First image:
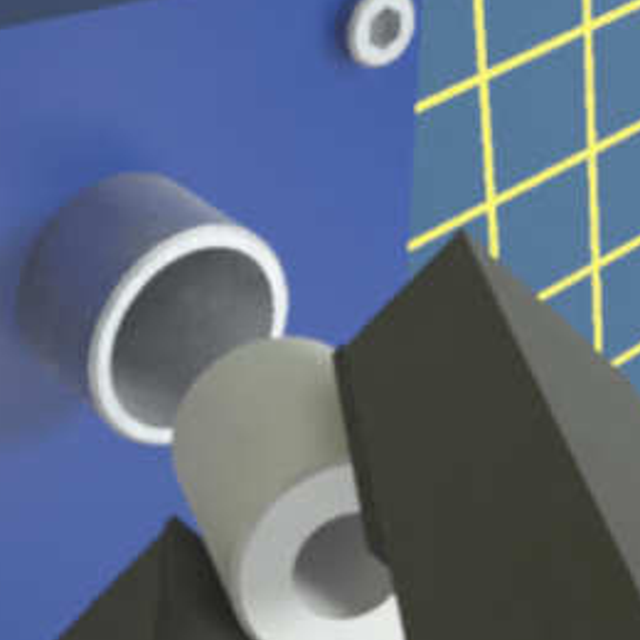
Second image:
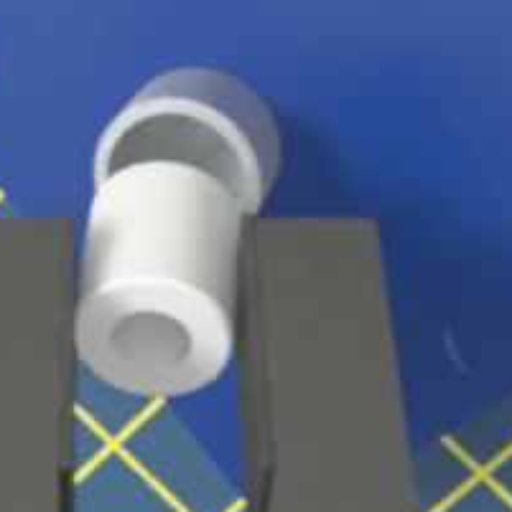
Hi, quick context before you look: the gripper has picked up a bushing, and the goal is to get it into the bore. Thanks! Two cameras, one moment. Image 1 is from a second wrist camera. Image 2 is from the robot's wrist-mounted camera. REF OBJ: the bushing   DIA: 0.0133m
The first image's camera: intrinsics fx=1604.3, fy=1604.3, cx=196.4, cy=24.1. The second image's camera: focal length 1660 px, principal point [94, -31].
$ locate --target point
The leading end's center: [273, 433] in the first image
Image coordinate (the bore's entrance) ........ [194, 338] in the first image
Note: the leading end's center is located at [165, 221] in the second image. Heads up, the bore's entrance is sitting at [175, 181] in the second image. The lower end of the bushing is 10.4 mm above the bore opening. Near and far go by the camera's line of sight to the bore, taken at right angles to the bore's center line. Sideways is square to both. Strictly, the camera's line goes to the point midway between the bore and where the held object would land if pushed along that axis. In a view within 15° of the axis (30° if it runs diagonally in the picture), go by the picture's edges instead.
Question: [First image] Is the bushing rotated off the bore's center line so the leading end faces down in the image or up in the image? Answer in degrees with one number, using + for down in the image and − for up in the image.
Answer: -11

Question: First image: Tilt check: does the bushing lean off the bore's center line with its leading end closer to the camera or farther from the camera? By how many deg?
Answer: farther, 17°
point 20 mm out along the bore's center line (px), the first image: [385, 486]
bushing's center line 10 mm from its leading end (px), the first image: [322, 518]
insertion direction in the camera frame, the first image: [-0.56, -0.28, 0.78]
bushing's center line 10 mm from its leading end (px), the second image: [156, 299]
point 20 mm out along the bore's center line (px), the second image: [117, 262]
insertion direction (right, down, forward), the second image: [0.29, -0.22, 0.93]
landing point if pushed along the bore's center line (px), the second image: [192, 181]
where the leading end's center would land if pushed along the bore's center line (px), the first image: [183, 360]

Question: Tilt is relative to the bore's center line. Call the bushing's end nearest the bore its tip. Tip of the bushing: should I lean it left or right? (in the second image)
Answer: Right.
